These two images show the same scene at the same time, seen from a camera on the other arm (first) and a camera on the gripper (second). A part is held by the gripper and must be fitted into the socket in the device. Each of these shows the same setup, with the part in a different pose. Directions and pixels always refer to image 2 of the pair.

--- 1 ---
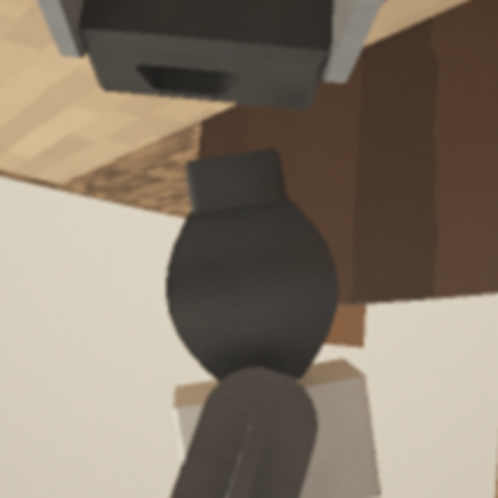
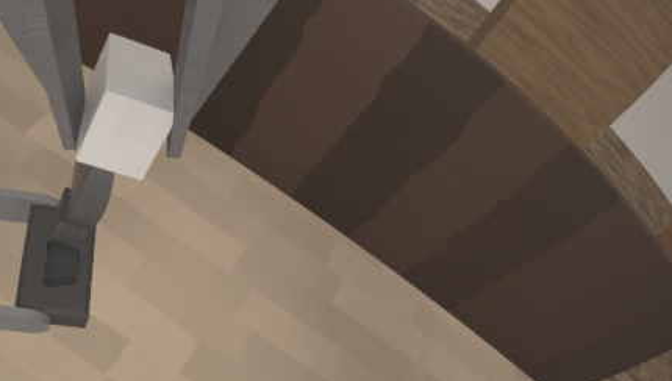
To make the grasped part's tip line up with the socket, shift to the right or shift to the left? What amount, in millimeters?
left, 0.1 mm
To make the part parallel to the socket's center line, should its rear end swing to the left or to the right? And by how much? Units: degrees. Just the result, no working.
left, 10.0°
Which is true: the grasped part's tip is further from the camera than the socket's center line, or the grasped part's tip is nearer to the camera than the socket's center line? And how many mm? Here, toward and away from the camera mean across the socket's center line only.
further, 10.4 mm
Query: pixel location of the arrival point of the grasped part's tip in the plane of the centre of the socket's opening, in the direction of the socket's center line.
(66, 242)

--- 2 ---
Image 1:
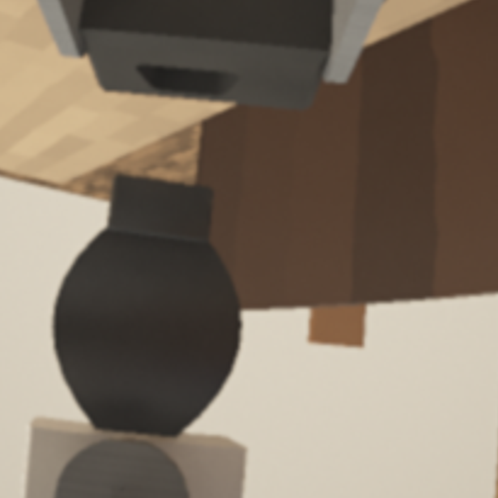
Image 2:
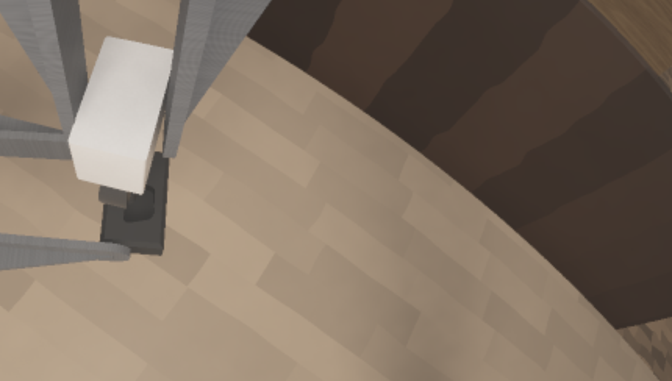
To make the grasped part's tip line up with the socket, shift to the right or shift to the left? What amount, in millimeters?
right, 6.7 mm
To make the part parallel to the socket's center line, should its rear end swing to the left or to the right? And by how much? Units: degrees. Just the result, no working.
0.0°
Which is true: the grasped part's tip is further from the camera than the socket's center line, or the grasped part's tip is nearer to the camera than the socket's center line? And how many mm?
nearer, 1.9 mm
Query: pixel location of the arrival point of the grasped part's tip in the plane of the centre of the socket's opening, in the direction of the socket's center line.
(125, 205)

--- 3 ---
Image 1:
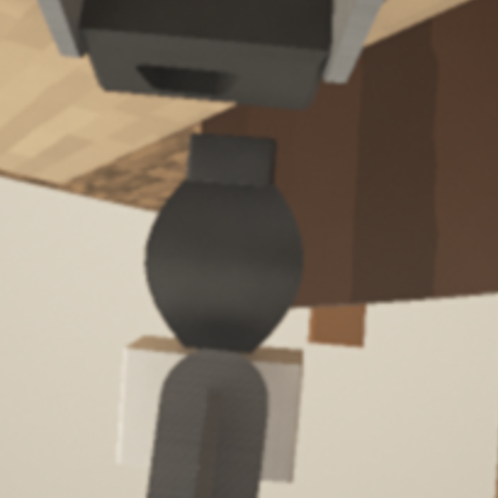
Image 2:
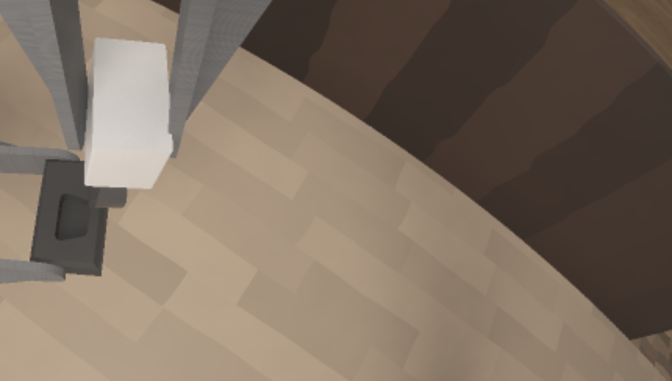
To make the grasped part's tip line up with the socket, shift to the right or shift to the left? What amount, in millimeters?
left, 15.0 mm
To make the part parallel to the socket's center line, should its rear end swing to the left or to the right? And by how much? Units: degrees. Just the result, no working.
left, 10.5°
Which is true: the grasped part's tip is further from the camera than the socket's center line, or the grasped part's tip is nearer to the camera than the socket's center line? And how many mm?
further, 5.7 mm
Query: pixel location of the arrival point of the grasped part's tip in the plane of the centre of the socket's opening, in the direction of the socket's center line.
(103, 195)
